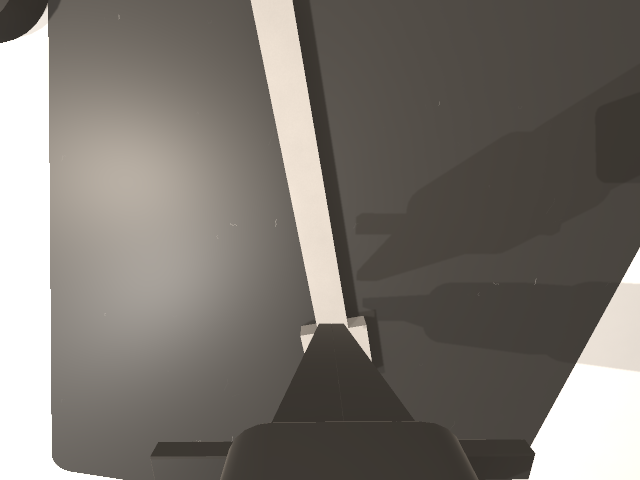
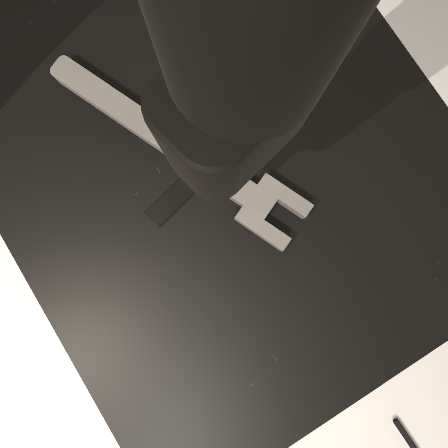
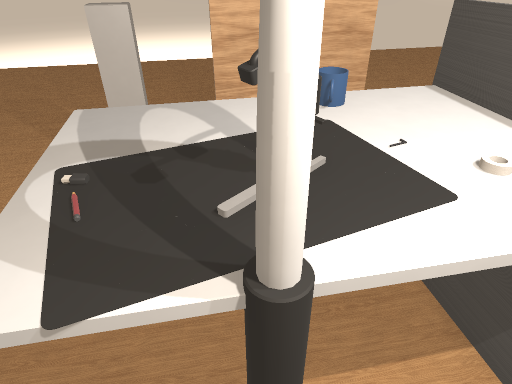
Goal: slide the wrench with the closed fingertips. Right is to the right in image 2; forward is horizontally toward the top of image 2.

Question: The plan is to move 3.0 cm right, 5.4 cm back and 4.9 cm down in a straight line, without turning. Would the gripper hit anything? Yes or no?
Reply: Yes
